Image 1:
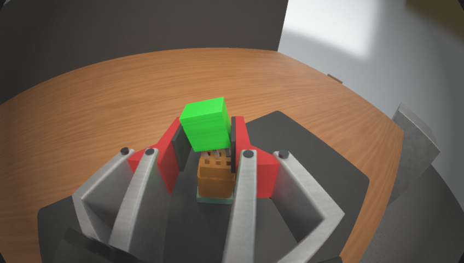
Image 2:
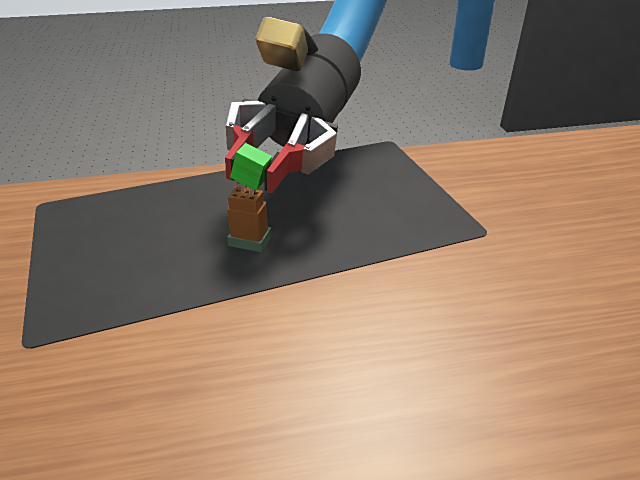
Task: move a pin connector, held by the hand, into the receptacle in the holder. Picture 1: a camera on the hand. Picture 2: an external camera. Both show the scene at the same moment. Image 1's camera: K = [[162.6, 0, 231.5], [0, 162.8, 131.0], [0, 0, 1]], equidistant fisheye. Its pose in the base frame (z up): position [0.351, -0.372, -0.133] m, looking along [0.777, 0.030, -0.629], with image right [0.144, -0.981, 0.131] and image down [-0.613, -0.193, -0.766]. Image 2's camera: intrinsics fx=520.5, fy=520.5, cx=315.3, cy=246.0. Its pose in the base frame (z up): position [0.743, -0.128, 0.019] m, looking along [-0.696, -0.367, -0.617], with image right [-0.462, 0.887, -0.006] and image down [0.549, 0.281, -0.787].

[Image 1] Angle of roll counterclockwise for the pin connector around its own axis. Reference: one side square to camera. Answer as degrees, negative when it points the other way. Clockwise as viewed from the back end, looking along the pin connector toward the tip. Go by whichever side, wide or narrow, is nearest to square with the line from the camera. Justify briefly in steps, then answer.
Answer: Across its tip, its midline runs from (206, 153) to (230, 150)
Square to the camera, that would run from (206, 156) to (230, 147)
So it's rolled about 19° clockwise
Final answer: -19

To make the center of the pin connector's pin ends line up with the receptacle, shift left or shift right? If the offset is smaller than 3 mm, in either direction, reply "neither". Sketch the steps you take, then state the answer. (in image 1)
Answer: Tip at (218, 152), receptacle at (218, 158)
Gap along the axis ≈ 5.5 mm
Pushed straight in, it lands at (217, 157)
Its miss has a component of 0.7 px left
Scale that way ≈ 1.34 px/mm
Offset = 0.7 / 1.34 = 0.5 mm
Final answer: neither

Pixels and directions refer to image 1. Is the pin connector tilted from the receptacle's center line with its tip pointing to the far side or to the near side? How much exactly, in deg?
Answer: 0 degrees

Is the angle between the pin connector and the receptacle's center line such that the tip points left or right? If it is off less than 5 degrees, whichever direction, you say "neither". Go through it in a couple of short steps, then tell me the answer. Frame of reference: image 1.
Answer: Tip at (218, 152)
30 mm back along its center line: (205, 118)
If it were straight, that would be at (222, 118)
The difference has a component of 16.1 px left
At about 1.64 px/mm, that's 16.1 / 1.64 = 9.8 mm
Its back end leans asin(9.8 / 30) = 19° that way, so its tip points right
Final answer: right
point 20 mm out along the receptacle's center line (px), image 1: (220, 138)
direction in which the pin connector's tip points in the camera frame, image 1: [0.20, 0.77, 0.61]
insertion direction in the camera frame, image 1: [-0.13, 0.77, 0.63]
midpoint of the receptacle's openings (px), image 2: (245, 193)
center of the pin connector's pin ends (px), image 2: (244, 189)
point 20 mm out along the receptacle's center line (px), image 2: (243, 174)
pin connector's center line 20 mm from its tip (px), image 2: (249, 171)
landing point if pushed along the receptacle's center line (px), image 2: (245, 194)
